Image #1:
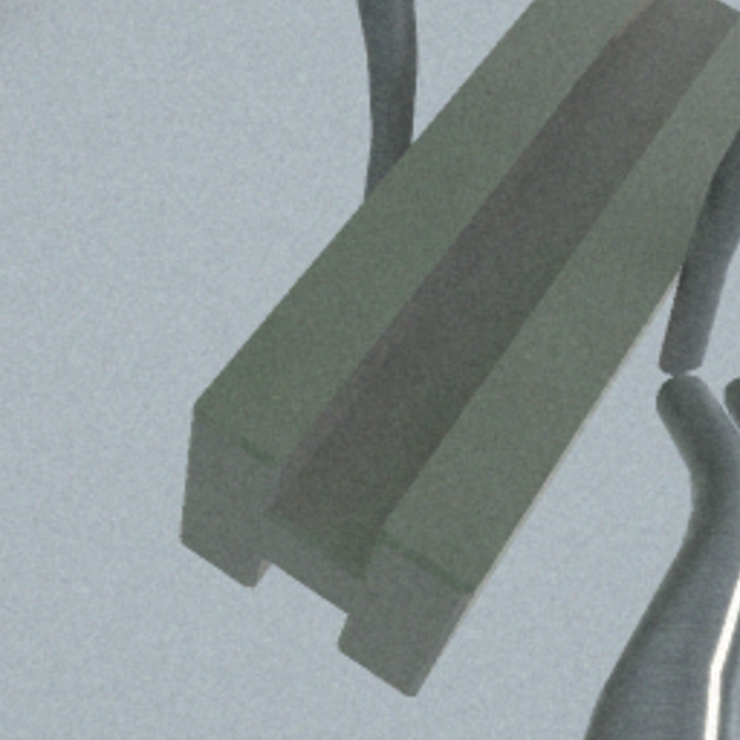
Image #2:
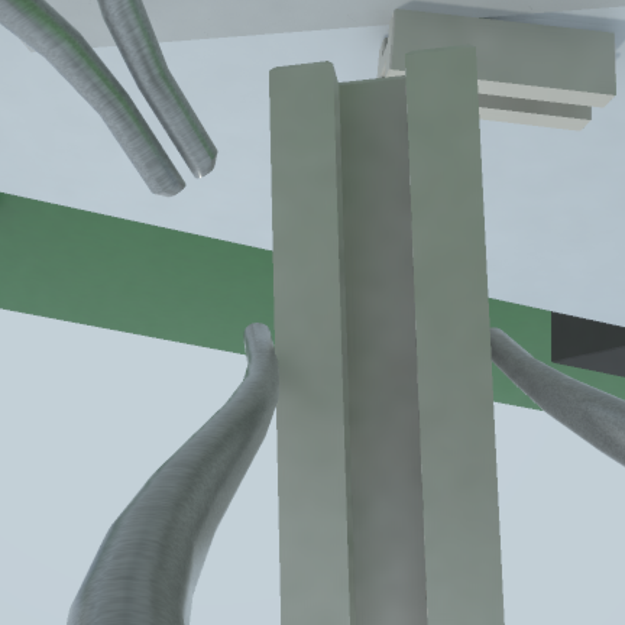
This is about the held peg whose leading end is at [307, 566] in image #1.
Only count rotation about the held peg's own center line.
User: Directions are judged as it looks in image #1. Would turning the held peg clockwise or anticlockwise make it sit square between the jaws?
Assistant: anticlockwise
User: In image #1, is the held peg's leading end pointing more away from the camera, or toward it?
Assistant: toward
